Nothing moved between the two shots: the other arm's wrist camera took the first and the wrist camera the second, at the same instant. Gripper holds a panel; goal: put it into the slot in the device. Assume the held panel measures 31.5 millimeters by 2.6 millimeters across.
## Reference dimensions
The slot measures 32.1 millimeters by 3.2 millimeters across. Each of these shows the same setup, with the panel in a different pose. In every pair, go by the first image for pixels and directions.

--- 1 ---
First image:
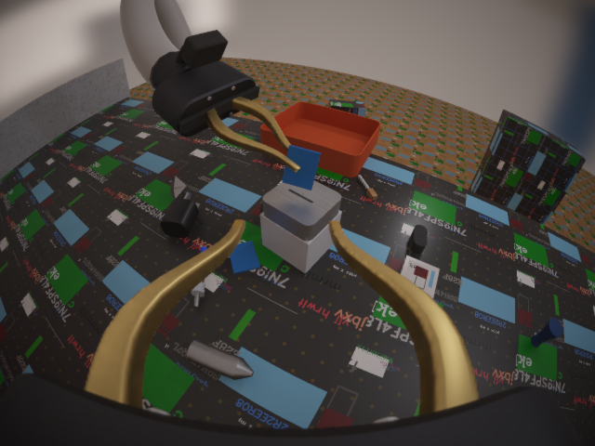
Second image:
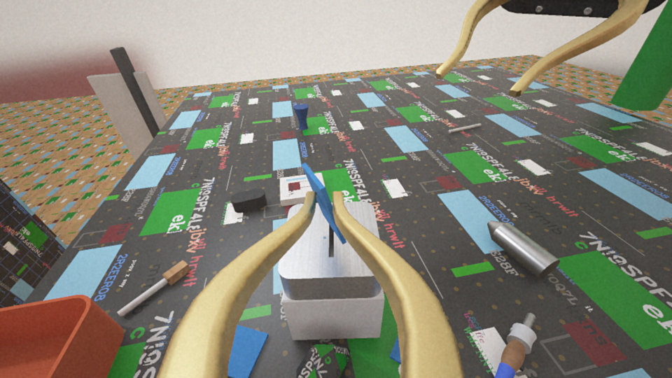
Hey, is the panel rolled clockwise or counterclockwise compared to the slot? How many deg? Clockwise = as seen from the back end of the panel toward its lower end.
24 deg counterclockwise
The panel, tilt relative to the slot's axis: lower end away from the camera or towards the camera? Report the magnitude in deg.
11 deg towards
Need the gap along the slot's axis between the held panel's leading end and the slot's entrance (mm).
12.7

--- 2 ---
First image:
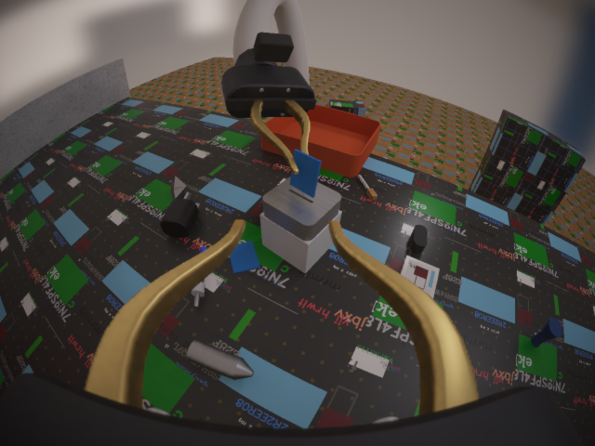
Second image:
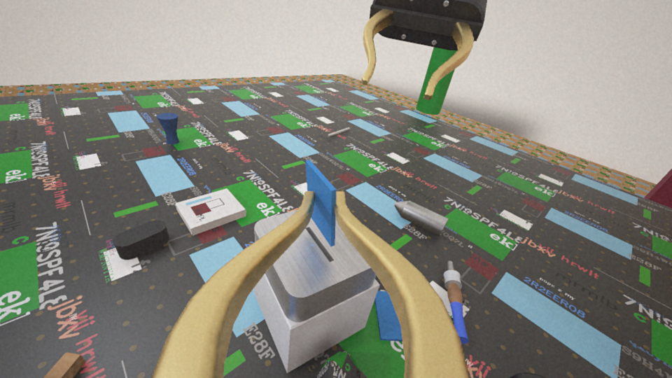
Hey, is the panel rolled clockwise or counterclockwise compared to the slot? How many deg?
3 deg clockwise
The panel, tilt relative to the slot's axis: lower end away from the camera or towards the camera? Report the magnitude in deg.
6 deg towards
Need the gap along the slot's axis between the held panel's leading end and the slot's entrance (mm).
9.4

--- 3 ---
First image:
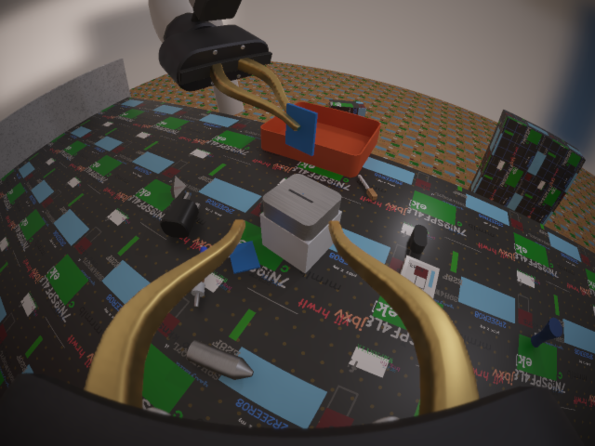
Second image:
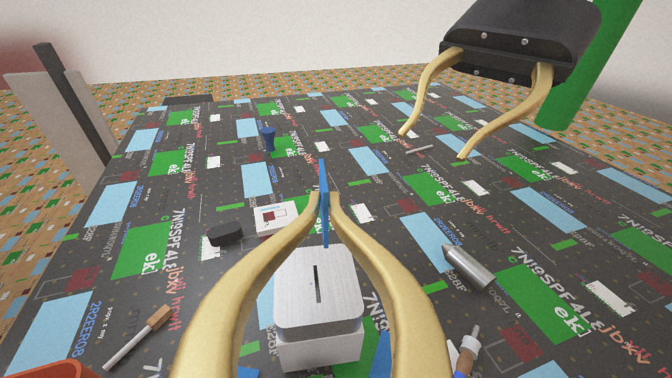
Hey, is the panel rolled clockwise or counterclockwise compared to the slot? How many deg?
2 deg clockwise
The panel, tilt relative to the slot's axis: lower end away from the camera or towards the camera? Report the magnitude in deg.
0 deg
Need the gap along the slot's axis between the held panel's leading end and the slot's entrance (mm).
58.8
